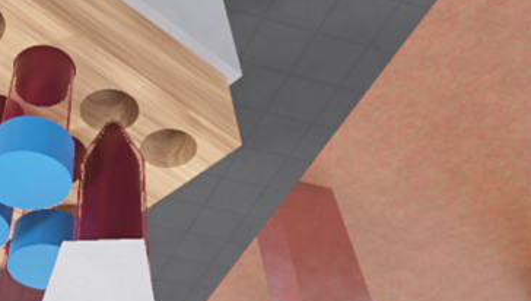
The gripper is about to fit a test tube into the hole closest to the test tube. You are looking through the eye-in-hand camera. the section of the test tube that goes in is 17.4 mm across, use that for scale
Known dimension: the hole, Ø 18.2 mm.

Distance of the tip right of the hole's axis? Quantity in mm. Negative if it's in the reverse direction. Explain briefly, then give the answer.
Tip at (113, 125), hole at (109, 111)
Gap along the axis ≈ 6.9 mm
Pushed straight in, it lands at (113, 108)
Its miss has a component of 4.0 px right
Scale that way ≈ 3.33 px/mm
Offset = 4.0 / 3.33 = 1.2 mm
=> +1.2
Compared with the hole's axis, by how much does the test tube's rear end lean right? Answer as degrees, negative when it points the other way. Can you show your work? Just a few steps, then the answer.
Tip at (113, 125)
30 mm back along its center line: (111, 206)
If it were straight, that would be at (112, 214)
The difference has a component of 0.9 px left
At about 4.04 px/mm, that's 0.9 / 4.04 = 0.2 mm
Its rear end leans asin(0.2 / 30) = 0° that way
=> 0
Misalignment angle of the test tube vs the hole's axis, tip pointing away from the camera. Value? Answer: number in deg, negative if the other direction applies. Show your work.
If it were straight, the test tube would be seen about 46° from end-on
It's seen about 41° from end-on
Its rear end leans 46 - 41 = 5° closer to the camera, so its tip points farther from the camera
=> +5
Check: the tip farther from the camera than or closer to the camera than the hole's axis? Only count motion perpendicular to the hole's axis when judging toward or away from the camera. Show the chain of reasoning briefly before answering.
Tip at (113, 125), hole at (109, 111)
Gap along the axis ≈ 6.9 mm
Pushed straight in, it lands at (113, 108)
Its miss has a component of 3.0 px closer to the camera
Scale that way ≈ 2.4 px/mm
Offset = 3.0 / 2.4 = 1.2 mm
=> closer
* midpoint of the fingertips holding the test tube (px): (110, 293)
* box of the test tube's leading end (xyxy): [105, 119, 120, 130]
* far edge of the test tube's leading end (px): (113, 130)
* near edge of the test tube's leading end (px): (113, 119)
